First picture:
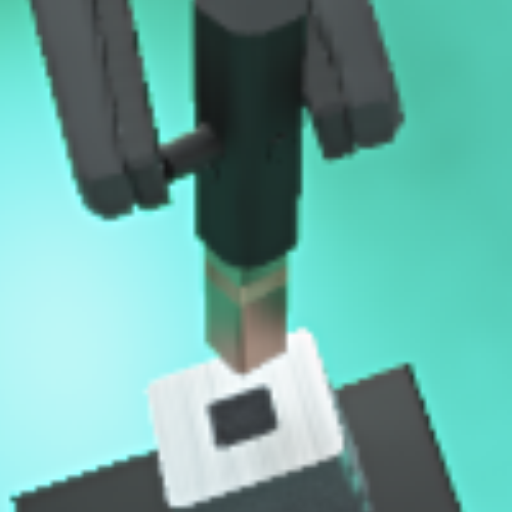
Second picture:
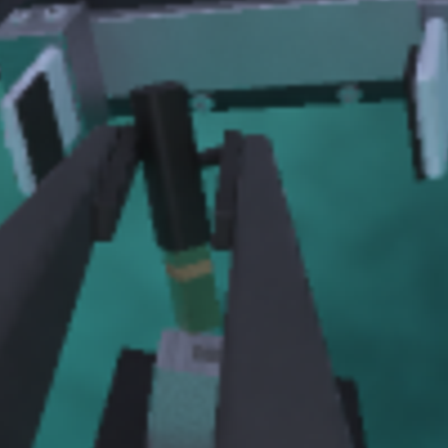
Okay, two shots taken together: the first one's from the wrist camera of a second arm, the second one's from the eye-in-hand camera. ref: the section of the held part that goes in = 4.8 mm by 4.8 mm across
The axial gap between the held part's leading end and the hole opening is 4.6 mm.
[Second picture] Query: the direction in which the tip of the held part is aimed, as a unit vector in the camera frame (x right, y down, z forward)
[0.16, 0.97, 0.20]
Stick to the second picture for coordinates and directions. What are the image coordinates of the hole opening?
[211, 354]
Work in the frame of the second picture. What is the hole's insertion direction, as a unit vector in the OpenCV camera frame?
[-0.14, 0.96, 0.23]
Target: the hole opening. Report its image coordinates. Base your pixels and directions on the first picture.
[242, 416]
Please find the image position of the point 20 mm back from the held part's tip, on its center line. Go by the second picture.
[173, 178]
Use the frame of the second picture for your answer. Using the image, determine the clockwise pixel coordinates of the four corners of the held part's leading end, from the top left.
[175, 327], [208, 316], [223, 325], [190, 336]
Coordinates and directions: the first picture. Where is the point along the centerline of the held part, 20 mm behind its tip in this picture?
[247, 142]
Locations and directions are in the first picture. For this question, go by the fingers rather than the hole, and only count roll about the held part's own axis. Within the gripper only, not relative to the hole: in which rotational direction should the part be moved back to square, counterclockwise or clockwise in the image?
Clockwise
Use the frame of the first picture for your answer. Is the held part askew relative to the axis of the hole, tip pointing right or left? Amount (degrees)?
17° left
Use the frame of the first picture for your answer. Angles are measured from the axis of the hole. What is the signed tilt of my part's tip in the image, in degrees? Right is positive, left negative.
-17°
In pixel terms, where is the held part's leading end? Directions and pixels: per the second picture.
[199, 326]
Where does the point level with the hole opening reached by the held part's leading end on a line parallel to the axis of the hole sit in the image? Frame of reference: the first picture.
[262, 388]
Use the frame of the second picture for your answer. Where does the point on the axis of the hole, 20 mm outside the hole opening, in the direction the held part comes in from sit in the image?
[232, 211]
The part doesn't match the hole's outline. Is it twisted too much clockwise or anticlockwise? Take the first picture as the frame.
anticlockwise
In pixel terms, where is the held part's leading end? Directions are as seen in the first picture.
[245, 348]
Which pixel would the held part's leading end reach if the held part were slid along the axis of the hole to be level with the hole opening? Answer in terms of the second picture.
[194, 358]
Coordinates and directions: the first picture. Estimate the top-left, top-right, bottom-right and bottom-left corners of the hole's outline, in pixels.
[205, 404], [267, 383], [279, 429], [216, 450]
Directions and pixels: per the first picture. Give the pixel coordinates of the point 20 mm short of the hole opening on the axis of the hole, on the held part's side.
[161, 234]
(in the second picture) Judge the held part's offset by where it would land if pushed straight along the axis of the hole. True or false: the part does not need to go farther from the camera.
False
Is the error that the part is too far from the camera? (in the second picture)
No
